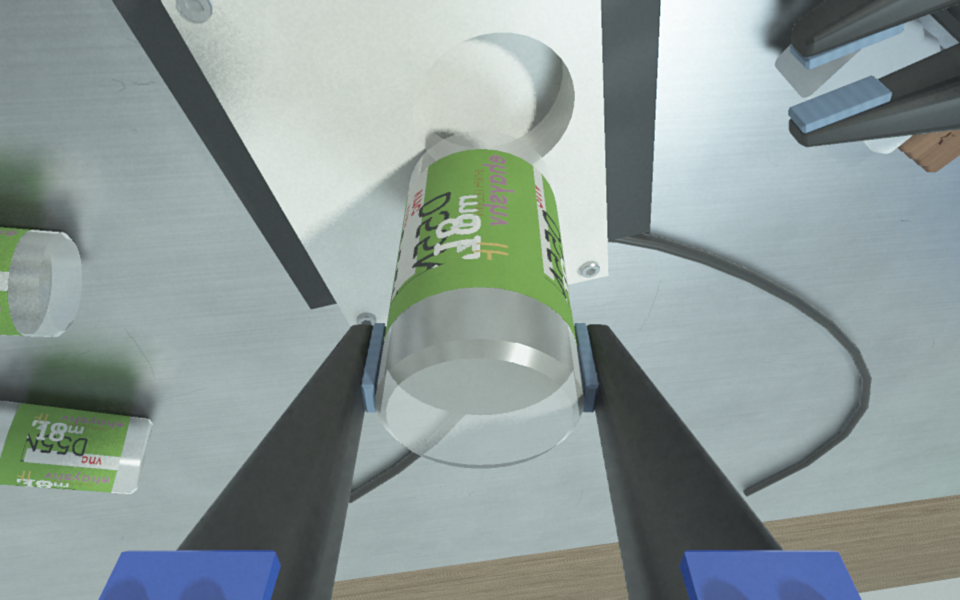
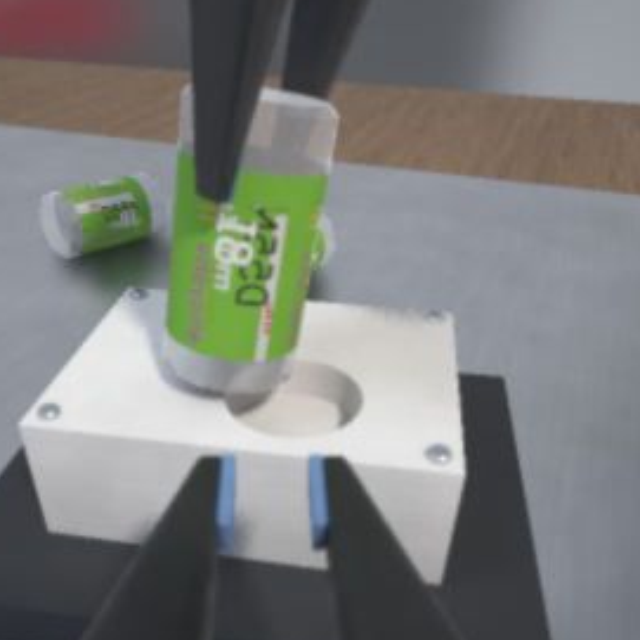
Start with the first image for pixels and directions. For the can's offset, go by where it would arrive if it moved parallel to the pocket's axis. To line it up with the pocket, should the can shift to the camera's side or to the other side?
the camera's side

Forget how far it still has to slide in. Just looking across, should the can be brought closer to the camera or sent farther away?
closer

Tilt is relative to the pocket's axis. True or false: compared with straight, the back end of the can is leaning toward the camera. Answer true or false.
true

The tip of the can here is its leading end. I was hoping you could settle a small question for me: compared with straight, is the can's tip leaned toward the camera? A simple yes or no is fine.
No

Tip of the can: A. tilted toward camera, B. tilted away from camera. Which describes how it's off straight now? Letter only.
B

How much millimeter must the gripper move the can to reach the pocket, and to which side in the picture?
7.4 mm to the right

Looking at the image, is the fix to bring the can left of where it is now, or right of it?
The fix is to bring it right.

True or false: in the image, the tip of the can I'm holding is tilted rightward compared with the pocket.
True

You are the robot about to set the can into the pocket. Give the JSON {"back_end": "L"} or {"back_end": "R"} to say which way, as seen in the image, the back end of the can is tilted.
{"back_end": "L"}

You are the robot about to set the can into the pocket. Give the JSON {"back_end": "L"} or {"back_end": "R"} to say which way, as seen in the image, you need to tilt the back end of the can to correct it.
{"back_end": "R"}
